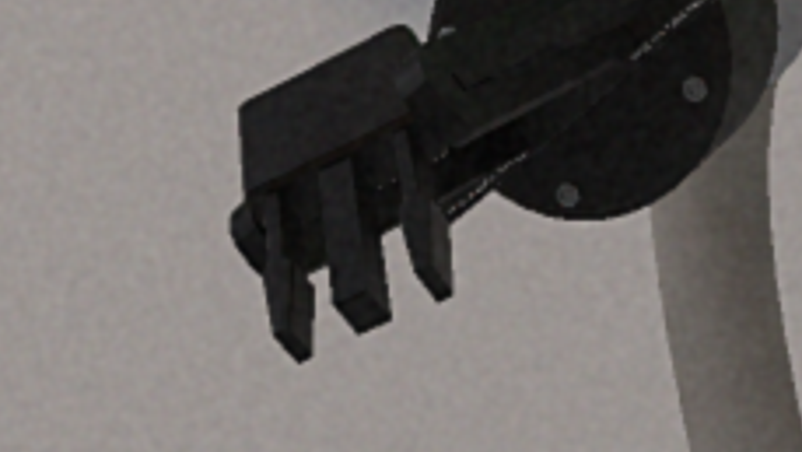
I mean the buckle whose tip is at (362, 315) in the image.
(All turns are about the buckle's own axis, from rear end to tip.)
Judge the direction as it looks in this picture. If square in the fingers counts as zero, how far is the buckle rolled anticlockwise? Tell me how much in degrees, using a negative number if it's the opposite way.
-18
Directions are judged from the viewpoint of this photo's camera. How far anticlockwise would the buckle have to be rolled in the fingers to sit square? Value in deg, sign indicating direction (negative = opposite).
18
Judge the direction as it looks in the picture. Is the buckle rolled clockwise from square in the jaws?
yes
